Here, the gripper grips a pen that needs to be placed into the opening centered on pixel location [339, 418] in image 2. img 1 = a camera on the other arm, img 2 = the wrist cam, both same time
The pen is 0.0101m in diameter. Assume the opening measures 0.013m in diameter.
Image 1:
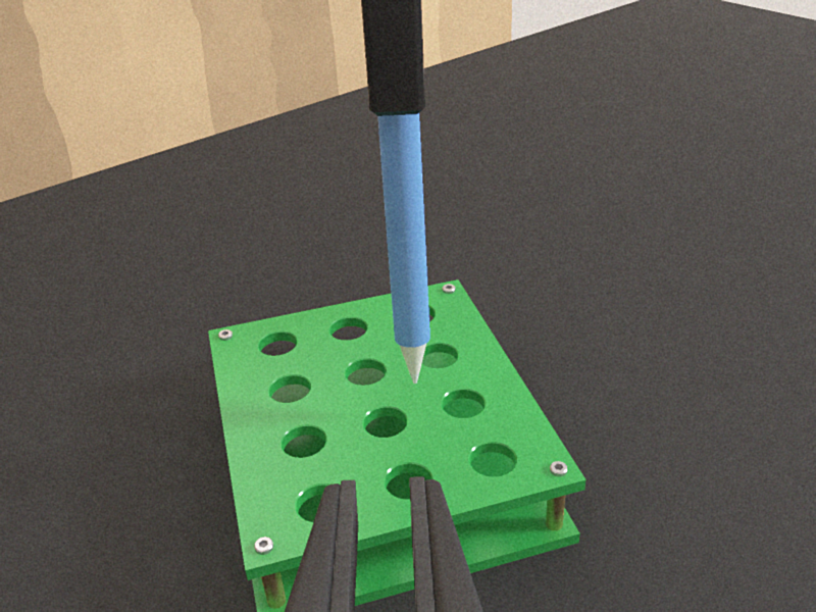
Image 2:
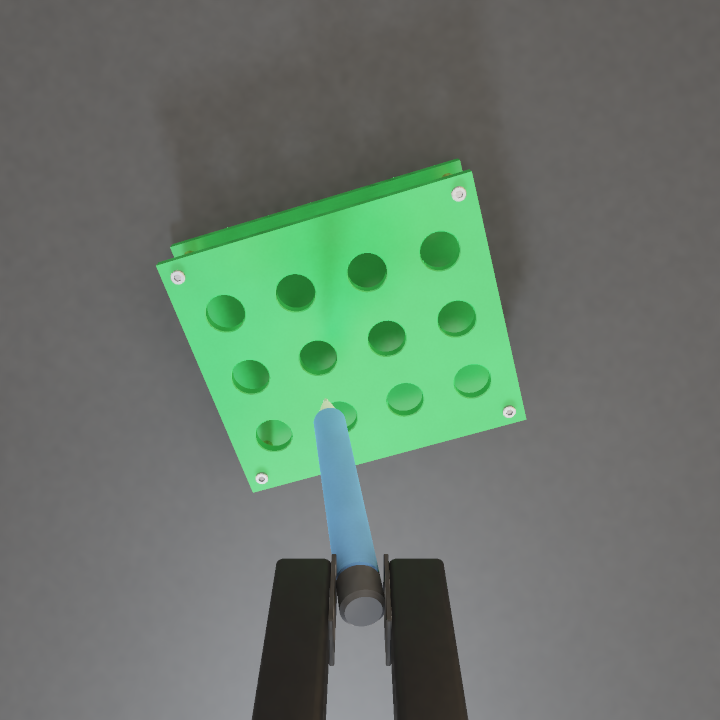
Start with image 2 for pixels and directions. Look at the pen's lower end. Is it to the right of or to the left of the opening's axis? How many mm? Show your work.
Leading end at [325, 399], opening at [339, 418]
Gap along the axis ≈ 12.6 mm
Pushed straight in, it lands at [325, 382]
Its miss has a component of 13.1 px to the left
Scale that way ≈ 2.82 px/mm
Offset = 13.1 / 2.82 = 4.6 mm
So: left, 4.6 mm
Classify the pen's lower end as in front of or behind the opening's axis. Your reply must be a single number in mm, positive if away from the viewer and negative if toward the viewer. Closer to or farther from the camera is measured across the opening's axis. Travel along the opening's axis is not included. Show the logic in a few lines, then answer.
Image 2: leading end at [325, 399], opening at [339, 418]
Image 1: leading end at [415, 382], opening at [463, 402]
Let g be the gap along the axis, d the offset away from image 2's camera, and s the offset to the right in image 2
s ≈ -4.6 mm
In image 2 it looks -6.3 mm out along the axis: 0.49 g + 0.87 d + 0.02 s = -6.3
In image 1 it looks 5.9 mm out along the axis: 0.74 g + 0.02 d + 0.67 s = 5.9
Solving: g = 12.5 mm, d = -14.2 mm
So: -14.2
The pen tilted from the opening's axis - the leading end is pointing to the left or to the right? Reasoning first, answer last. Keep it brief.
Leading end at [325, 399]
50 mm back along its center line: [340, 483]
If it were straight, that would be at [324, 485]
The difference has a component of 16.3 px to the right
At about 3.7 px/mm, that's 16.3 / 3.7 = 4.4 mm
Its rear end leans asin(4.4 / 50) = 5° that way, so its leading end points to the left
So: left
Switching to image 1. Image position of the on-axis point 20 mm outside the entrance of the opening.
[462, 351]
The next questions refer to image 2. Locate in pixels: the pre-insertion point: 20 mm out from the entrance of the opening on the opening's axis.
[339, 447]
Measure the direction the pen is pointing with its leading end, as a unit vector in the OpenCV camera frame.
[-0.13, -0.40, 0.91]
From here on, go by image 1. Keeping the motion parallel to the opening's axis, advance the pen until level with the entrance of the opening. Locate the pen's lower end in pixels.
[416, 414]
